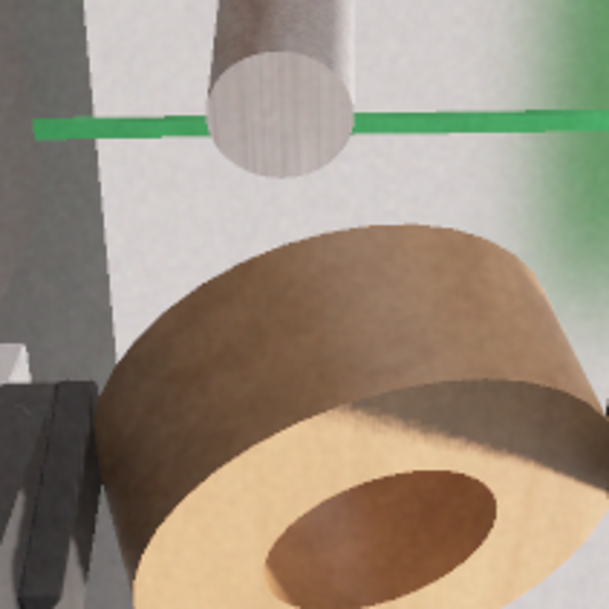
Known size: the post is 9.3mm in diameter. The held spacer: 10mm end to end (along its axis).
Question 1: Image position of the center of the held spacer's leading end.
(324, 392)

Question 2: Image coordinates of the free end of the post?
(279, 117)

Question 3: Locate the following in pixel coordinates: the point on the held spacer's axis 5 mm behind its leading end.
(352, 467)

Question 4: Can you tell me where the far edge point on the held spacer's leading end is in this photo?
(307, 523)

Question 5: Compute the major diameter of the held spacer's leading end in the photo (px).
477 px

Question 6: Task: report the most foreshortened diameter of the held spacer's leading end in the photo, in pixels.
277 px

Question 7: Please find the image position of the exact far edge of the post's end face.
(278, 178)

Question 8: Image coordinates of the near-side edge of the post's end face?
(281, 51)

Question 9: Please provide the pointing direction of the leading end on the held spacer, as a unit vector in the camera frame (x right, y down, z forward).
[-0.26, -0.80, 0.54]

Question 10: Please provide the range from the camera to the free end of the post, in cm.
10.0 cm

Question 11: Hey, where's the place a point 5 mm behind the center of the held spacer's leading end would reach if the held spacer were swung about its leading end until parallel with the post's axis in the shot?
(322, 461)

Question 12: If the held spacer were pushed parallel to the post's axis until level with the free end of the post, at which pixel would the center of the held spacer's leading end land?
(328, 129)

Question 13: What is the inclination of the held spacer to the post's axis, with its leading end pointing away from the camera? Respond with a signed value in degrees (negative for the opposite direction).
-8

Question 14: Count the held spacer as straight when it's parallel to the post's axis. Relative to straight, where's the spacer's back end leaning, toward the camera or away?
It's leaning away from the camera.

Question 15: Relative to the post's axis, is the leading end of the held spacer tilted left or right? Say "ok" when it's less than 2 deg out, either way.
left

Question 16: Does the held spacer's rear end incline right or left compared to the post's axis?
right

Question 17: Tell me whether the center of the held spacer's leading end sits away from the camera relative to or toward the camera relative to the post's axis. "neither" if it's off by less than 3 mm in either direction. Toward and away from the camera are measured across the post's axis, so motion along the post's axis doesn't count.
neither

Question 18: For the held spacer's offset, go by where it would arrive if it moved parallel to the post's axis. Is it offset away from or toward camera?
Away
